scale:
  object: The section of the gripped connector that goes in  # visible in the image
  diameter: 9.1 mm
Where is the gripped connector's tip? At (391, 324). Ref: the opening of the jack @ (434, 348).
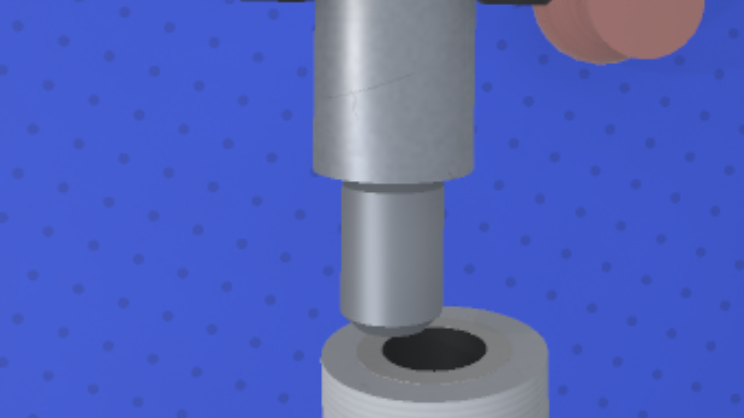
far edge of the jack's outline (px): (432, 327)
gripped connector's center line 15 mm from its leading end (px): (393, 156)
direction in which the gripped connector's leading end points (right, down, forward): [-0.01, 1.00, 0.01]
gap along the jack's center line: 3 mm
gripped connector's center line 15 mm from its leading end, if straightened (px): (387, 158)
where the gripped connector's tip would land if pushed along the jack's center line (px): (391, 354)
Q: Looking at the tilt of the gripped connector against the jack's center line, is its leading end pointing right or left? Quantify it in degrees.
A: left, 2°
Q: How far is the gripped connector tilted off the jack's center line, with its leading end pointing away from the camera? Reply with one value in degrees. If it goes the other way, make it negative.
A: -3
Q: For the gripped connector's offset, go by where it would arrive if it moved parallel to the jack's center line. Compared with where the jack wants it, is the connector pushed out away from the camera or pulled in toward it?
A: Pulled in
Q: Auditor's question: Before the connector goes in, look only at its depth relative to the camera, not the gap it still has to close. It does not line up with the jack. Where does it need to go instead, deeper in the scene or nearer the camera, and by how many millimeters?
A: Deeper in the scene, 1 mm
